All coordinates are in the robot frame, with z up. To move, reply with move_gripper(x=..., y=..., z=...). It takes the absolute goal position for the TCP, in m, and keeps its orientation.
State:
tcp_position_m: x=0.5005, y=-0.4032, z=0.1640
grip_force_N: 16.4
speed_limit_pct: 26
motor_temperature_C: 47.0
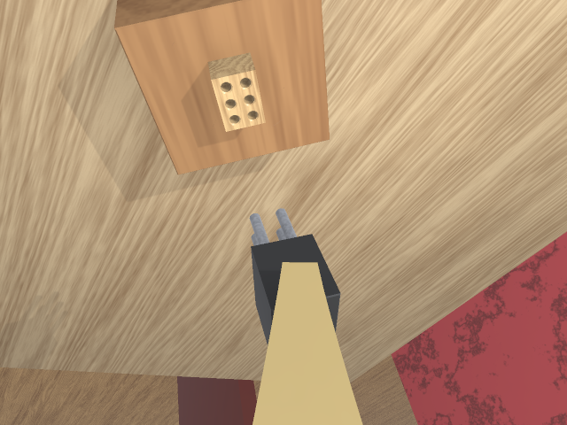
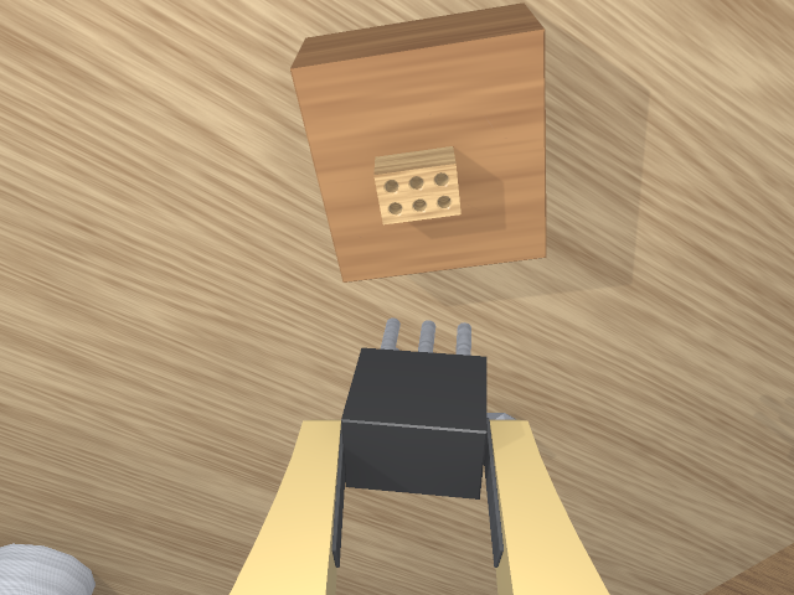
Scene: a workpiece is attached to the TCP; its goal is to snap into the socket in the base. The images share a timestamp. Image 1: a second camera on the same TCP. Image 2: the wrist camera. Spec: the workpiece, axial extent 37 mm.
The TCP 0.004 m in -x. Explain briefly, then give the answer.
Now at x=0.5005, y=-0.4032, z=0.1640
Move by x=-0.0040, y=0.0000, z=0.0000
x: 0.5005 - 0.0040 = 0.4965
y: -0.4032 + 0.0000 = -0.4032
z: 0.1640 + 0.0000 = 0.1640
=> move_gripper(x=0.4965, y=-0.4032, z=0.1640)

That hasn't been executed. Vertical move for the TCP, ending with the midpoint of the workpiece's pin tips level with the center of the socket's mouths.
move_gripper(x=0.5005, y=-0.4032, z=0.0920)
